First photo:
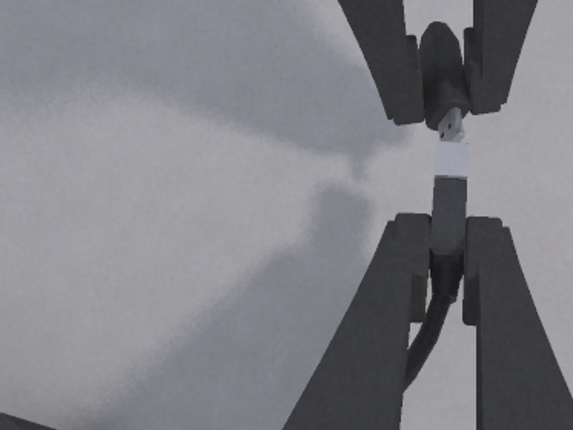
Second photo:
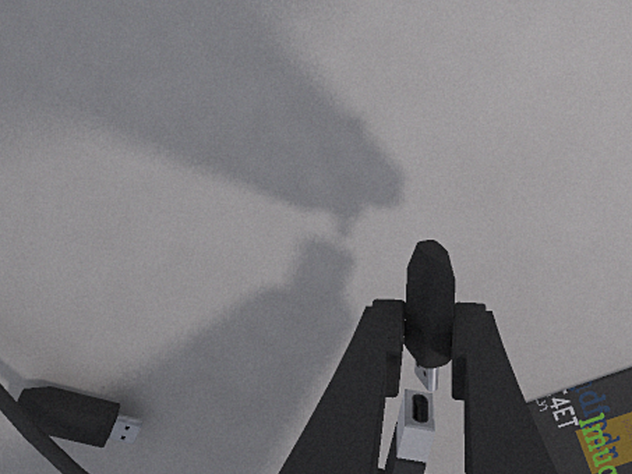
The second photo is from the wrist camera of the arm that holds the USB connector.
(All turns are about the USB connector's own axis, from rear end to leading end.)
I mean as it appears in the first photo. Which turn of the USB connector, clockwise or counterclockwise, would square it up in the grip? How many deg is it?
27.6° counterclockwise
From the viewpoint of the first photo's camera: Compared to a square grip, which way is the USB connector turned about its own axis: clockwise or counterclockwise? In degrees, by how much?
27.6° clockwise
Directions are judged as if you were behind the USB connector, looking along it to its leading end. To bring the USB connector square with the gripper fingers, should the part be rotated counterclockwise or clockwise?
clockwise
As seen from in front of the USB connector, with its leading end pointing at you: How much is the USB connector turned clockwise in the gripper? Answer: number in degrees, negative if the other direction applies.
27.6
